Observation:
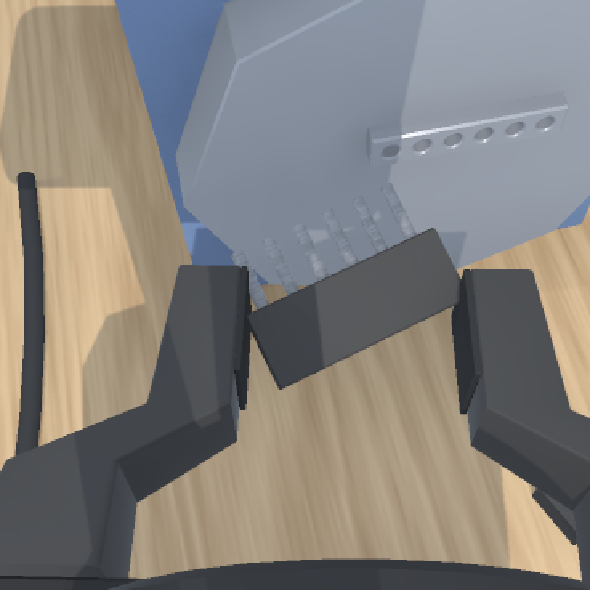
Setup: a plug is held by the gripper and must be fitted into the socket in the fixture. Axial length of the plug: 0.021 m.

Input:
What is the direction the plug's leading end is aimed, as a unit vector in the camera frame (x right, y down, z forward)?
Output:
[-0.44, -0.90, 0.07]

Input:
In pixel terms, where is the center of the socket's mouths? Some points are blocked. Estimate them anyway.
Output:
(468,138)

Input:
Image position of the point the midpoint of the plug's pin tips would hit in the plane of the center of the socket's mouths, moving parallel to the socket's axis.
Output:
(300,170)

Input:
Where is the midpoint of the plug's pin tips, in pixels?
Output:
(312,218)

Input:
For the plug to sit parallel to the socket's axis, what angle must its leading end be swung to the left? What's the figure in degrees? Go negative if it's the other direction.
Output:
-9

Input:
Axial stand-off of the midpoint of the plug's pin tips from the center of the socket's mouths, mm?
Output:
9.6 mm

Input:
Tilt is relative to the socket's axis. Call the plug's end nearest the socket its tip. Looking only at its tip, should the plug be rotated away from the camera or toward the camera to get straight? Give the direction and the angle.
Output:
Away from the camera, 26°

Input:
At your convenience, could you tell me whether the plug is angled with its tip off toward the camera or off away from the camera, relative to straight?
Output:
Toward
